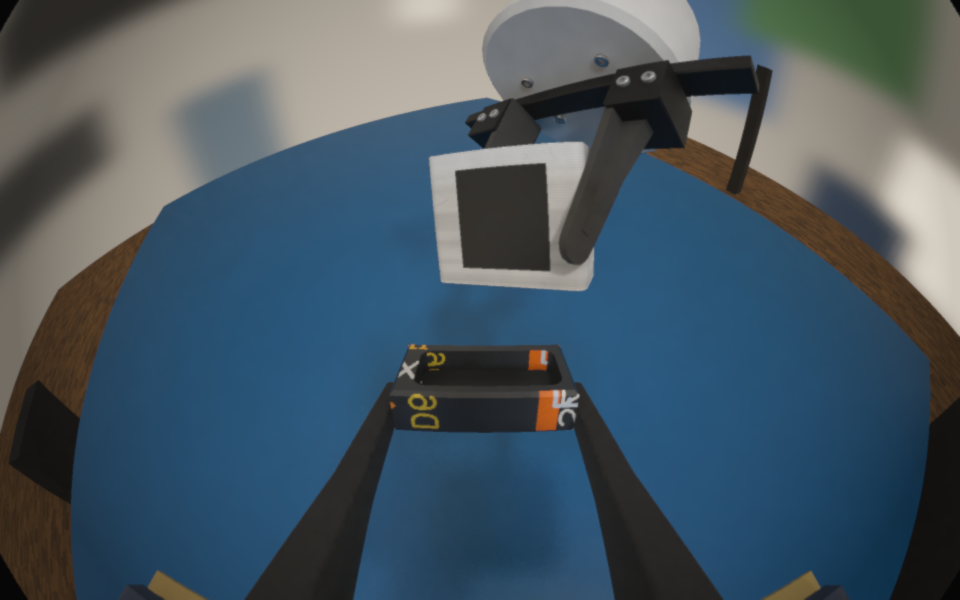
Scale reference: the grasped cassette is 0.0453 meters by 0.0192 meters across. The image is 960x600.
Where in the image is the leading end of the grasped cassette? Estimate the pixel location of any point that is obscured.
(516, 277)

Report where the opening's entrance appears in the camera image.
(487, 367)

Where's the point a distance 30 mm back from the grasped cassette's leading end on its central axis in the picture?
(511, 178)

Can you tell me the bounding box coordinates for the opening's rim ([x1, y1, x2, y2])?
[411, 350, 564, 384]

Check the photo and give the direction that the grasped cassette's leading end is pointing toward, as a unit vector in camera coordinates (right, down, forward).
[0.07, 0.95, 0.30]

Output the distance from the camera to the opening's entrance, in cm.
11.6 cm

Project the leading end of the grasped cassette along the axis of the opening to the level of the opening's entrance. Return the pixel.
(513, 364)

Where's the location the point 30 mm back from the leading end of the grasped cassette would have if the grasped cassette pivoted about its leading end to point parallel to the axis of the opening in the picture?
(519, 178)

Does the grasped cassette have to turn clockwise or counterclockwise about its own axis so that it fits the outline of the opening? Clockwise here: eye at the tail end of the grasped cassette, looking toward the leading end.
Counterclockwise

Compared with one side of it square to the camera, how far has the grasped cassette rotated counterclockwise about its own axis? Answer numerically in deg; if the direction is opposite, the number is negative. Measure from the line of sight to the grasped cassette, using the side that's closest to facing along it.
-20

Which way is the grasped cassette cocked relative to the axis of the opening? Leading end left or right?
Right

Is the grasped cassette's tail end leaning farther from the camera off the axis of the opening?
Yes

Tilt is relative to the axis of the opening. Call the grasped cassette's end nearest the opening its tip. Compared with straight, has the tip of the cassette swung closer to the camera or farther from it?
closer

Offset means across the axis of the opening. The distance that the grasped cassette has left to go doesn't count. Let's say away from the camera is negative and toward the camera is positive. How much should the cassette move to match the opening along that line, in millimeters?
+2.4 mm

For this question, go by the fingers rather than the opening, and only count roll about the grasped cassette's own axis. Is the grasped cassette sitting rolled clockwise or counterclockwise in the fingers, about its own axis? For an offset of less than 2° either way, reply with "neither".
Counterclockwise

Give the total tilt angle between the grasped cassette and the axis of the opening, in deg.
5°
